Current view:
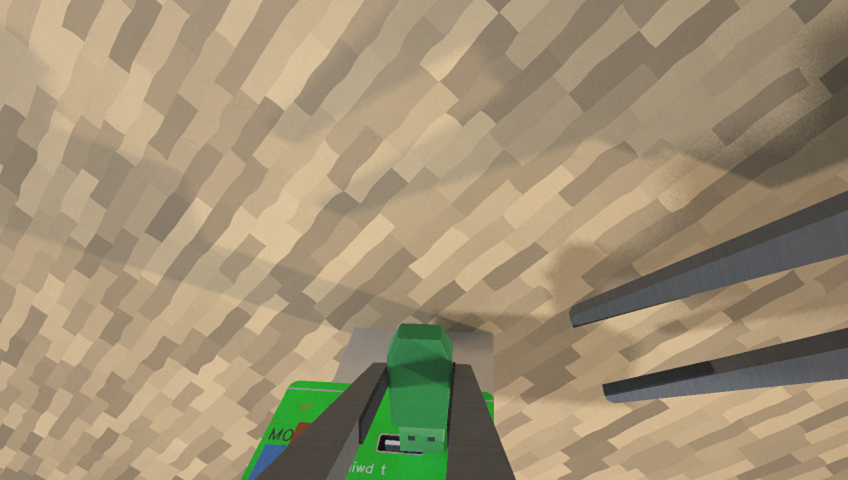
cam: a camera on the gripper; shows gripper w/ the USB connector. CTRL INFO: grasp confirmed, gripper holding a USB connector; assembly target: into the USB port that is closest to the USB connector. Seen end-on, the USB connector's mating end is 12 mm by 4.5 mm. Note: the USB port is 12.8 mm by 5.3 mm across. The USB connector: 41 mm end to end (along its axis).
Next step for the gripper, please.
Swing the USB connector's rear end 2° to the left, pivoting on its leading end. Roll it 3° clockwise, as seen from its rear end. Shift the USB connector 5.9 mm to the left and 1.6 mm further from the camera. Then push it straight in.
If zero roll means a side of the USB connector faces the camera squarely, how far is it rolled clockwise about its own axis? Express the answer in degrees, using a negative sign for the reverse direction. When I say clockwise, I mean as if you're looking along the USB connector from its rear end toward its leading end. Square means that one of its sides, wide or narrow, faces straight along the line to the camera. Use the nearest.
6
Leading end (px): (422,445)
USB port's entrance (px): (401,444)
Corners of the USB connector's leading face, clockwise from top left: (402,437), (444,439), (443,453), (400,451)
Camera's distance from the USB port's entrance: 14.1 cm
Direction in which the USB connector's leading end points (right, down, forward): [0.01, 0.88, 0.47]
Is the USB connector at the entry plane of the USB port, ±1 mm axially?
Yes
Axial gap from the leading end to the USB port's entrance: 0.4 mm
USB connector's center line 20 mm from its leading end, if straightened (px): (418,393)
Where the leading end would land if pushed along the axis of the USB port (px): (422,446)
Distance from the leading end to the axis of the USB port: 6.1 mm
